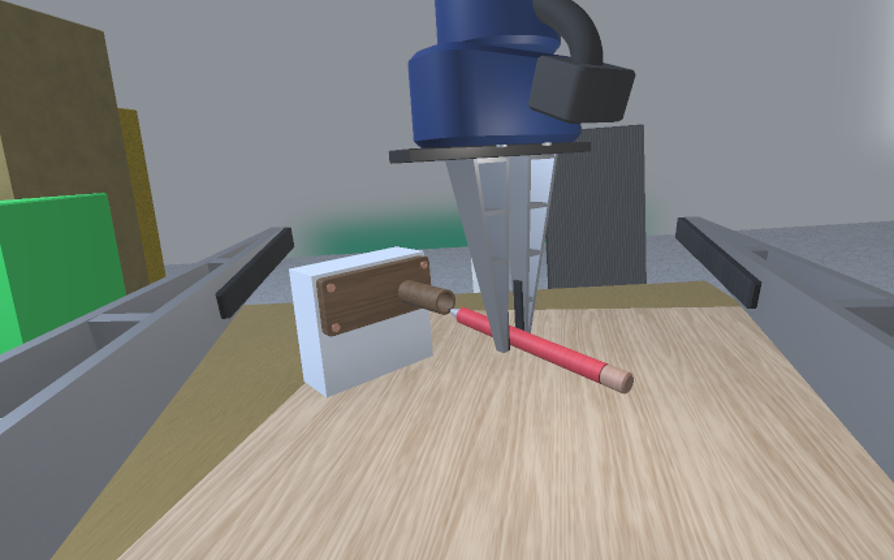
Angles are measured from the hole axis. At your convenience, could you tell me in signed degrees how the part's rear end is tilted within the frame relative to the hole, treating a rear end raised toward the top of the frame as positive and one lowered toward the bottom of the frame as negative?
-4.0°
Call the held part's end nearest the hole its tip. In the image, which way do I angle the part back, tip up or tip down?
Tip down
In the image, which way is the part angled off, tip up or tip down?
Tip up
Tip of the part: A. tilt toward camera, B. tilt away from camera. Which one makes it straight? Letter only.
B
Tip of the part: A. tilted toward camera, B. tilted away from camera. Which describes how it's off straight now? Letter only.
A
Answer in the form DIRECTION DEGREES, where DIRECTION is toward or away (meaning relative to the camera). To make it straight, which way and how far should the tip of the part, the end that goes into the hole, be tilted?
away 3.6
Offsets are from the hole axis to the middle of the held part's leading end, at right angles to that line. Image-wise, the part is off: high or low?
Low
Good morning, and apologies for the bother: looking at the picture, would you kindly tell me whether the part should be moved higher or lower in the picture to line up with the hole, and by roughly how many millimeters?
Higher, by 4 mm
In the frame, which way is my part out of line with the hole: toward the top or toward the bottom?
bottom
